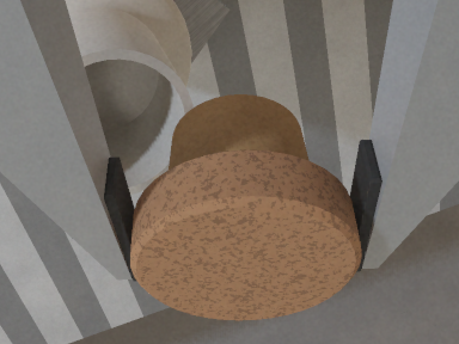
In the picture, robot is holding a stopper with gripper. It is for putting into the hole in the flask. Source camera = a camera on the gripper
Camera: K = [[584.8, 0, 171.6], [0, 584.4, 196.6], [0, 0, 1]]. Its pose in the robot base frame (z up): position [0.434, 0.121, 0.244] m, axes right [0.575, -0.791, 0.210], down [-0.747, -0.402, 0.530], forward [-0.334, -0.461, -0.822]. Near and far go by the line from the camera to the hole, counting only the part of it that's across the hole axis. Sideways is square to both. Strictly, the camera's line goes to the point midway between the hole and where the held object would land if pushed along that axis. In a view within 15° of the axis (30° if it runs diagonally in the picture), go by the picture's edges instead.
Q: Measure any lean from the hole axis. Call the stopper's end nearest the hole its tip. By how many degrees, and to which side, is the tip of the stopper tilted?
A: 19° to the right
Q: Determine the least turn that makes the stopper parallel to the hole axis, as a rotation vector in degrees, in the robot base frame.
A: [-1, 23, 0]
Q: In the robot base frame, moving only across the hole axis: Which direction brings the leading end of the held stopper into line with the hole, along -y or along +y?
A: +y
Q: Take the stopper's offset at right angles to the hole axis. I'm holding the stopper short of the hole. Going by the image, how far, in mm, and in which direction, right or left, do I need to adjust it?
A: 18.7 mm, left
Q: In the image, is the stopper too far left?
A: No
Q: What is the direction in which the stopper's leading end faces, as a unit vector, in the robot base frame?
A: [0.40, 0.01, -0.92]
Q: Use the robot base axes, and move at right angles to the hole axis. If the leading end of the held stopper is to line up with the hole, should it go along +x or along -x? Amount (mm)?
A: 10.8 mm -x
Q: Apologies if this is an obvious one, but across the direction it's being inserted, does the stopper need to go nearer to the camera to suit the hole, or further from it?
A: nearer
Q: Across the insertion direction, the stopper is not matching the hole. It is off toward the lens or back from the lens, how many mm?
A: Back from the lens, 10.4 mm.
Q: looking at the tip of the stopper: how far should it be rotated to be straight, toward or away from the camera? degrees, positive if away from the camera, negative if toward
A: +13°
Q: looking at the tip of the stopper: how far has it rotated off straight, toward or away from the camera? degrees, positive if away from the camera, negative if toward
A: -13°
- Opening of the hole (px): (115, 128)
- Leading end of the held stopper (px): (236, 142)
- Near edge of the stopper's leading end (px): (213, 98)
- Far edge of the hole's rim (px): (145, 181)
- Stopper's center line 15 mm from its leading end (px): (240, 208)
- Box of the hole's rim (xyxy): [43, 59, 185, 189]
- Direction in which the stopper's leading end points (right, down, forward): [0.02, -0.79, 0.62]
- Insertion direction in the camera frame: [-0.21, -0.53, 0.82]
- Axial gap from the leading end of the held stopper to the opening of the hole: 6.1 mm
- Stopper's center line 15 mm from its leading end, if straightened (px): (264, 184)
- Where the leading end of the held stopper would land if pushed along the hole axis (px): (226, 128)
